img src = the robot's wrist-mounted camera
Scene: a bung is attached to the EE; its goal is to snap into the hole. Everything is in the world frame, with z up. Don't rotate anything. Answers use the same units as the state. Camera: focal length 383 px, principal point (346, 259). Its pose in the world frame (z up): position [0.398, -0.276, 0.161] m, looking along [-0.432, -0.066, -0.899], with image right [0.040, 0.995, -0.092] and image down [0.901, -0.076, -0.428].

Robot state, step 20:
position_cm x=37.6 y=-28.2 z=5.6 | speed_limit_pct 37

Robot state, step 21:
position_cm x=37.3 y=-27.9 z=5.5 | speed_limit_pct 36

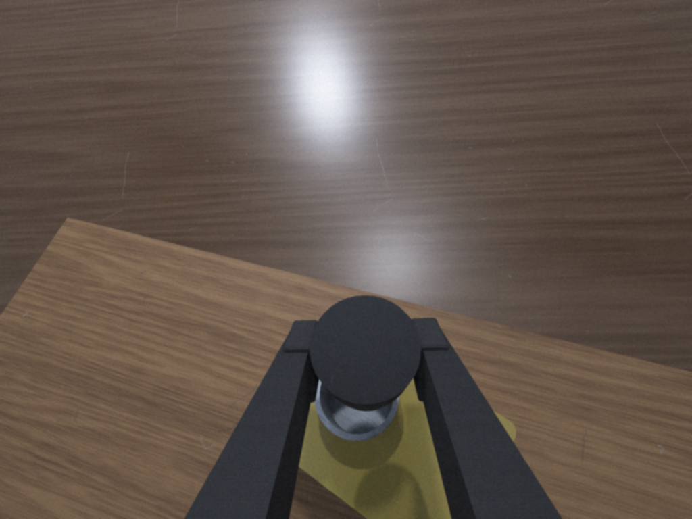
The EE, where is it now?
x=37.3 y=-27.9 z=5.5
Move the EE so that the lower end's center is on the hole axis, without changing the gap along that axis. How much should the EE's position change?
x=0.4 y=-0.4 z=0.0
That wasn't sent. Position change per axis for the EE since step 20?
x=-0.3 y=0.3 z=-0.1
